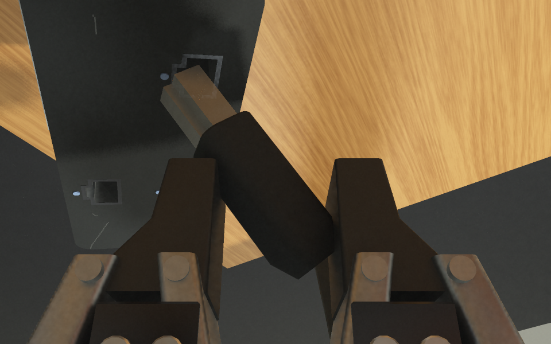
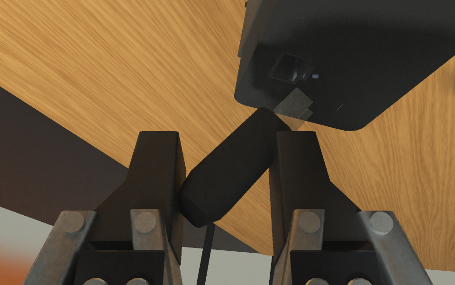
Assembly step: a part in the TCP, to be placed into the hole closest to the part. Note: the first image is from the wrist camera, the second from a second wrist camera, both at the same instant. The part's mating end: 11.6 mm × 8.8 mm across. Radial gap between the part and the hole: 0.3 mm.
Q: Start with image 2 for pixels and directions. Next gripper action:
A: Tilt the part's rear end 27 degrees to the right and 21 degrees away from the viewer, pivoting on its tip. Roll it 4 degrees anticlockwise, as seen from its rear end. Move the part 3 mm to the left and 7 mm toward the viewer. Then guide it straight in.

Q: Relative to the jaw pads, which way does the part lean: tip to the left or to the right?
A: Right
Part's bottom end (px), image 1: [181, 84]
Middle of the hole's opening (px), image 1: [200, 77]
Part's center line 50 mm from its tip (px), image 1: [317, 262]
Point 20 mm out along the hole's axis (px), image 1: [206, 139]
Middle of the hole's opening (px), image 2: [288, 68]
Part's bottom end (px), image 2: [296, 104]
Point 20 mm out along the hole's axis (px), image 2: [282, 126]
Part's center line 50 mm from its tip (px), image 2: [191, 210]
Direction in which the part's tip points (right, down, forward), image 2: [0.60, -0.56, 0.57]
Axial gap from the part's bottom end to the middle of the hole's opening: 8 mm
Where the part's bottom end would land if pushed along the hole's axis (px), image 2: [298, 81]
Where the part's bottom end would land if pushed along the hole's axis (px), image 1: [179, 59]

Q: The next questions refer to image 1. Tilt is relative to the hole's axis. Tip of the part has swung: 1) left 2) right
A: 1
